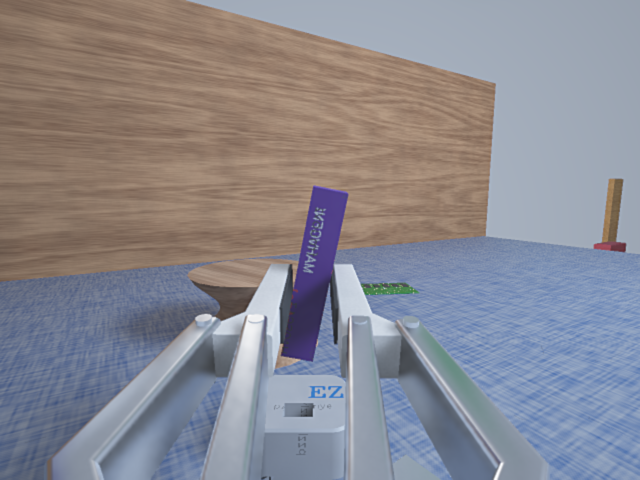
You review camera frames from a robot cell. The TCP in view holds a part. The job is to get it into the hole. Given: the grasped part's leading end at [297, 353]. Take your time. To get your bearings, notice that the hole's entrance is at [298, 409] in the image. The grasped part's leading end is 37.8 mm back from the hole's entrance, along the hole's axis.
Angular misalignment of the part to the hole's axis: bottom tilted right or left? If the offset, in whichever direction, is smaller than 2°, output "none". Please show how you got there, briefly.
Bottom at [297, 353]
50 mm back along its center line: [318, 248]
If it were straight, that would be at [296, 245]
The difference has a component of 21.5 px right
At about 2.3 px/mm, that's 21.5 / 2.3 = 9.3 mm
Its upper end leans asin(9.3 / 50) = 11° that way, so its bottom points left
So: left
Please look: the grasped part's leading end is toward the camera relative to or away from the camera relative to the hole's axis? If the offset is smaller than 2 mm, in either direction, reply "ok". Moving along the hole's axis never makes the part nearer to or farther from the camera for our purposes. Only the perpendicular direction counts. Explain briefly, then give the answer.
Bottom at [297, 353], hole at [298, 409]
Gap along the axis ≈ 37.8 mm
Pushed straight in, it lands at [297, 428]
Its miss has a component of 18.8 px toward the camera
Scale that way ≈ 1.31 px/mm
Offset = 18.8 / 1.31 = 14.4 mm
So: toward
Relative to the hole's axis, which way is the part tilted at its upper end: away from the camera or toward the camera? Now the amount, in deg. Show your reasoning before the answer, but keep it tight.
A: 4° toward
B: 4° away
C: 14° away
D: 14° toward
If it were straight, the part would be seen about 64° from end-on
It's seen about 60° from end-on
Its upper end leans 64 - 60 = 4° toward the camera, so its bottom points away from the camera
So: A
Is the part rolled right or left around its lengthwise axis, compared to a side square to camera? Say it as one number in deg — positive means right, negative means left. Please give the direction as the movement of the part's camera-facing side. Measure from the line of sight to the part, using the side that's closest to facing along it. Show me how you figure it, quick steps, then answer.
Across its bottom, its midline runs from [281, 350] to [313, 355]
Square to the camera, that would run from [281, 349] to [313, 356]
So it's rolled about 2° right
So: 2
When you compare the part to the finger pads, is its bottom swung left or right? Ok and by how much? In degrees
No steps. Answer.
11° left
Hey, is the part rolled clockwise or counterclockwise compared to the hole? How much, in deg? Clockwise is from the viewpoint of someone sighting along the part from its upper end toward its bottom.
0°
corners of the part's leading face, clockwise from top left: [283, 344], [313, 349], [312, 362], [280, 356]
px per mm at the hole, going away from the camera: 1.2
